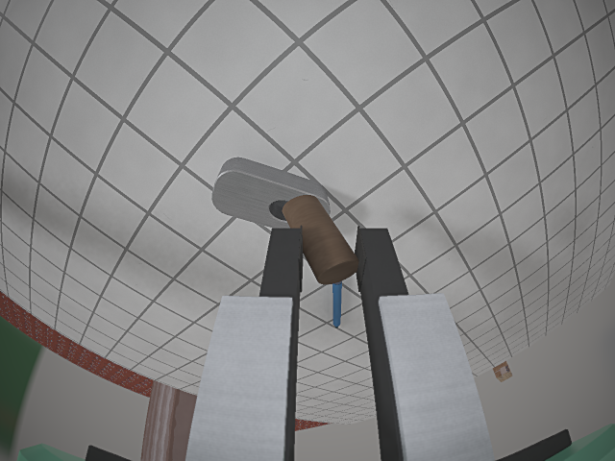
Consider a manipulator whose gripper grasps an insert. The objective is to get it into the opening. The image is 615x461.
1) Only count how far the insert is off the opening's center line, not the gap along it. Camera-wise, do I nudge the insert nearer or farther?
farther

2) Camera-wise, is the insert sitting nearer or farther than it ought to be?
nearer

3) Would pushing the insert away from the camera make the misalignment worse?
No

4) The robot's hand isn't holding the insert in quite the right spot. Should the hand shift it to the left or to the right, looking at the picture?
It should shift it to the left.

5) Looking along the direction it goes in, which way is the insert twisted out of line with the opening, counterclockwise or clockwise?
It's twisted 24° counterclockwise out of line.

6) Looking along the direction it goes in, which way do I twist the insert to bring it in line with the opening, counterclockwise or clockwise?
Twist it 24° clockwise.

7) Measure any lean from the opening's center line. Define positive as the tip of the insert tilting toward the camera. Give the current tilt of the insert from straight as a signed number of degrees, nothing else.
6

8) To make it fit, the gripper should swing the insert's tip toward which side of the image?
Right

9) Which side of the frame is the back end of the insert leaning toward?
Right
